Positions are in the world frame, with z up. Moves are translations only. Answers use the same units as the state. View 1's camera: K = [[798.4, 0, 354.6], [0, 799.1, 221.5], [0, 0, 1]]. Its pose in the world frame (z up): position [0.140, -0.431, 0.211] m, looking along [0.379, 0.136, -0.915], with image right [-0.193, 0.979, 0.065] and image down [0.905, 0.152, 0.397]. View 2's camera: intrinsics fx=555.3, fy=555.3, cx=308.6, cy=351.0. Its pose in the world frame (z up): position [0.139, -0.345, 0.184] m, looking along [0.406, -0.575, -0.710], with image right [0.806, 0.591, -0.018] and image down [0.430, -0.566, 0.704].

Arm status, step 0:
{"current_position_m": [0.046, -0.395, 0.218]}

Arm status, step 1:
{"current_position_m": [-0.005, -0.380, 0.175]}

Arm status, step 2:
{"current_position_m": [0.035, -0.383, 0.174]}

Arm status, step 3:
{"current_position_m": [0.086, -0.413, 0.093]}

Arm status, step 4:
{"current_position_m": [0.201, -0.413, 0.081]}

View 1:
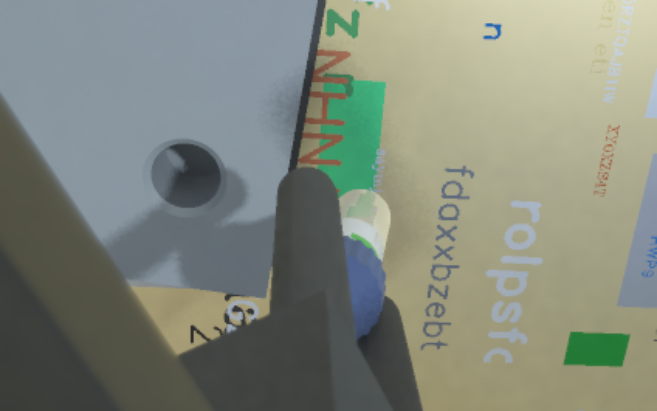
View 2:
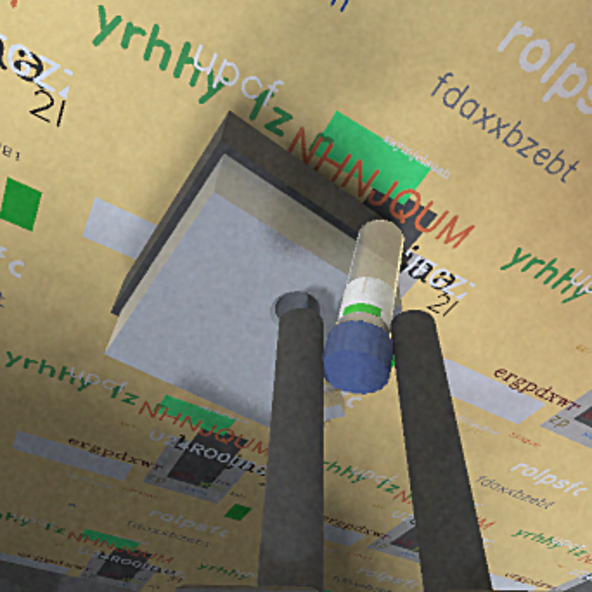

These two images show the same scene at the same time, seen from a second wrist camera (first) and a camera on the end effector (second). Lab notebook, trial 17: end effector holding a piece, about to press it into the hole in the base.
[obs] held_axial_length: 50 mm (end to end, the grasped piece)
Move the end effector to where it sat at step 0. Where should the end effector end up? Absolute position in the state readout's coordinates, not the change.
[0.046, -0.395, 0.218]
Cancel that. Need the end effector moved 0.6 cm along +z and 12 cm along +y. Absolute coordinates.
[0.201, -0.293, 0.087]
